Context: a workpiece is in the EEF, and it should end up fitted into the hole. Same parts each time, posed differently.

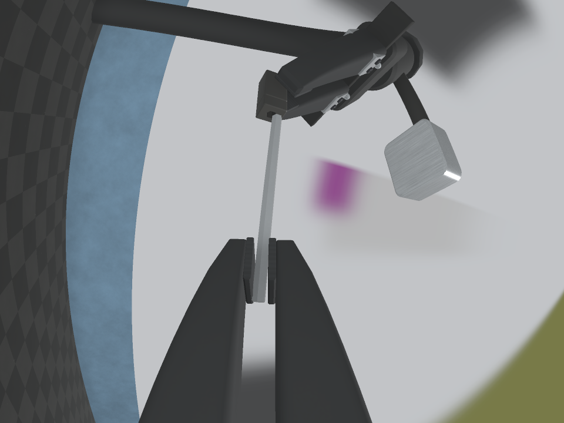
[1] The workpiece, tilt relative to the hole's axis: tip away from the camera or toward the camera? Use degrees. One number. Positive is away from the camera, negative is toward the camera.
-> 1.7
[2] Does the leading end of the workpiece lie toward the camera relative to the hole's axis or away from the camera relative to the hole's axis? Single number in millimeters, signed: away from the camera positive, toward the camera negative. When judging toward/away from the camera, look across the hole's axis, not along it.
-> -7.9
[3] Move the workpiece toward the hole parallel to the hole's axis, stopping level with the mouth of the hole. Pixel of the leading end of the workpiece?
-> (277, 102)

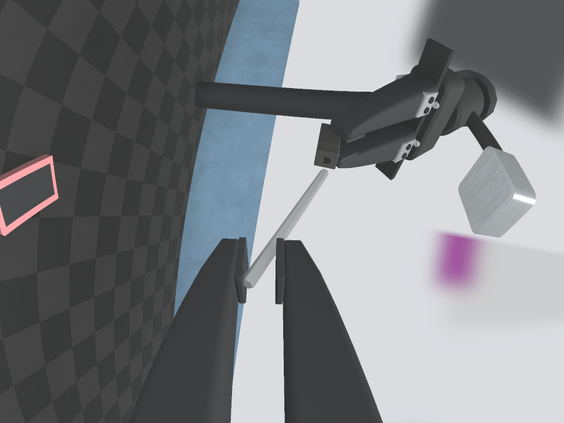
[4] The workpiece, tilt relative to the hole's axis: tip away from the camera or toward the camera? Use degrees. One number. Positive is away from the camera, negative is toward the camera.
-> 16.5
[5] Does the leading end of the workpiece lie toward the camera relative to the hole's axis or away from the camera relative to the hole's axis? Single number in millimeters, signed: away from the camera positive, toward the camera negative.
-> -2.8
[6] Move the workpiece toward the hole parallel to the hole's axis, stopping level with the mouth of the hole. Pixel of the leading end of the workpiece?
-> (326, 156)

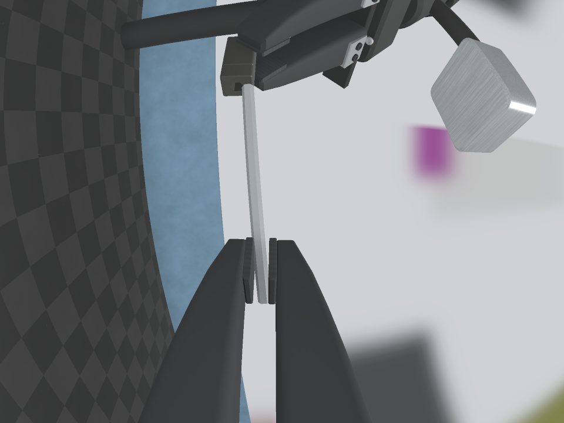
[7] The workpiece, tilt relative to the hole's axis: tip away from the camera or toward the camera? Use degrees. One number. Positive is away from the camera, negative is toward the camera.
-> -15.9
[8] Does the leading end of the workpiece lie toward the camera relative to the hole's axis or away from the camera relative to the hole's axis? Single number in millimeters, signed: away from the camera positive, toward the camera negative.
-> -2.8
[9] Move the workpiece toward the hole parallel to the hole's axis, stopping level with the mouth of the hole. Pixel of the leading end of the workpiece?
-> (248, 81)

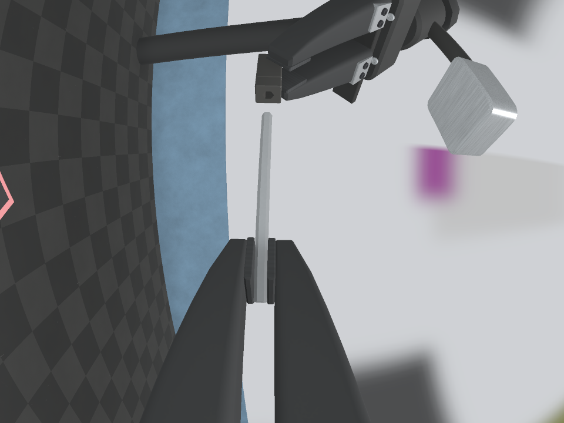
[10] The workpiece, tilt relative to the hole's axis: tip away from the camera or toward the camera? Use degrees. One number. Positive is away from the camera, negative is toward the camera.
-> 0.0
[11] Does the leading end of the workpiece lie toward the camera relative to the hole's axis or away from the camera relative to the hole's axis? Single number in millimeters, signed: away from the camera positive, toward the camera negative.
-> 0.1
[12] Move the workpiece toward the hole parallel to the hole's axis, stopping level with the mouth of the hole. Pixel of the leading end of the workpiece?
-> (268, 95)

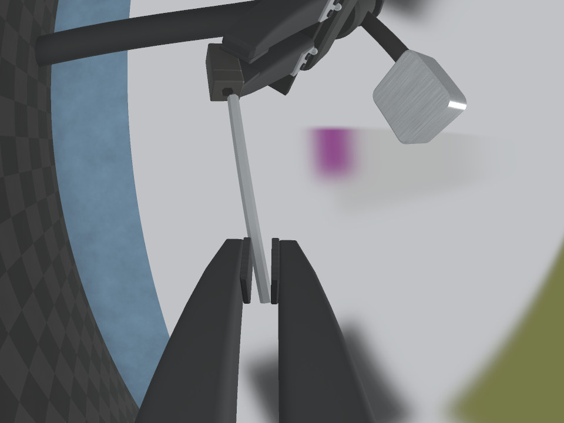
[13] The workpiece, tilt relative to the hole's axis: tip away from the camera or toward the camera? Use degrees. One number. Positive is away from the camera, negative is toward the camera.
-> -10.3
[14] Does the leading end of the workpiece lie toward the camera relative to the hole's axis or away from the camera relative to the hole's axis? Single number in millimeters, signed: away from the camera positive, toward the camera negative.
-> 1.4
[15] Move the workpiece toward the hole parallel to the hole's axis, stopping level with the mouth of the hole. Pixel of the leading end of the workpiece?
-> (232, 93)

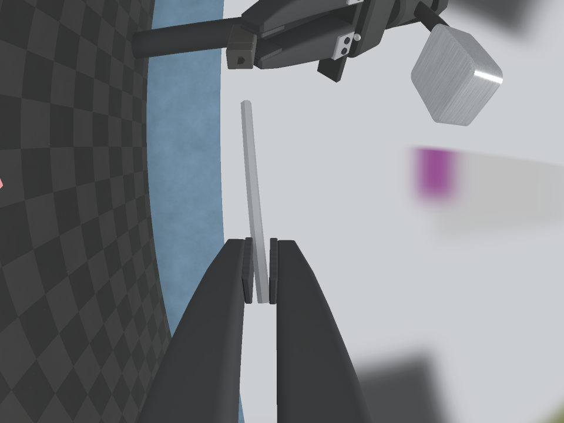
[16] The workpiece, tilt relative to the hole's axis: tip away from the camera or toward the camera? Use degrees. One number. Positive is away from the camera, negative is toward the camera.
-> -7.3
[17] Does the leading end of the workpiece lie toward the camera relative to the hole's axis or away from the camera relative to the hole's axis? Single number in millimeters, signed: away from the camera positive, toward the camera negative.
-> 1.9
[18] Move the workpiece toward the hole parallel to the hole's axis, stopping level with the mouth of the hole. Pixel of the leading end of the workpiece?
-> (250, 65)

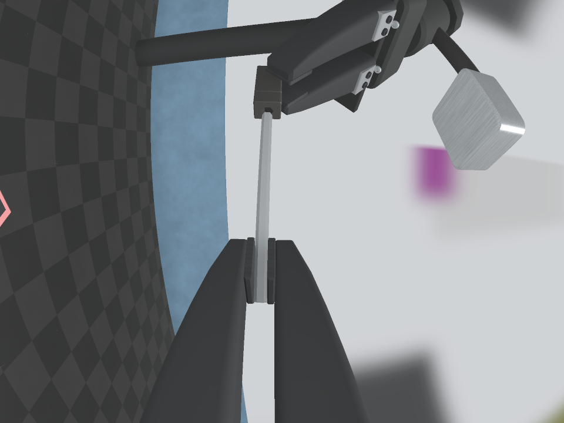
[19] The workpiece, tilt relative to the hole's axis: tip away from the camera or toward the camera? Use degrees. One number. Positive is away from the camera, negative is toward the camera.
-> 0.0
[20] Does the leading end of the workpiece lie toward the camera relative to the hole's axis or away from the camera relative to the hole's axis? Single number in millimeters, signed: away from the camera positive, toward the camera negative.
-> 0.0
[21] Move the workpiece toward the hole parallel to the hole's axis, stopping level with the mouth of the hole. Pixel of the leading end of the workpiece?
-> (267, 111)

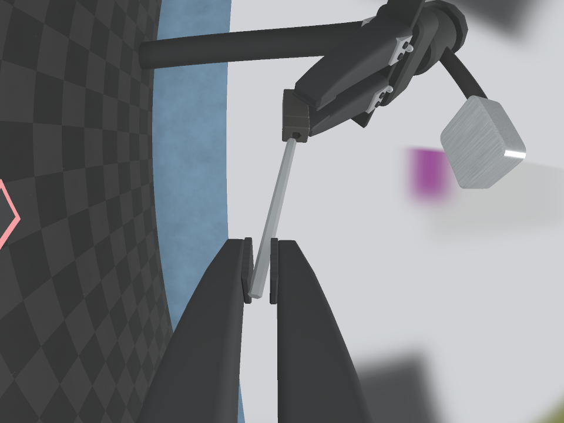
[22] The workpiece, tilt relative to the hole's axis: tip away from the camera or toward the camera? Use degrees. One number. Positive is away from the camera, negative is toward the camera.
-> 15.9
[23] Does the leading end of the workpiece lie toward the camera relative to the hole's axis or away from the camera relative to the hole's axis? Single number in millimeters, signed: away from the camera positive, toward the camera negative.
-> 3.1
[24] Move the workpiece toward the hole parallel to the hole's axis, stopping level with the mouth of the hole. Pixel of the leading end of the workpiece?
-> (292, 139)
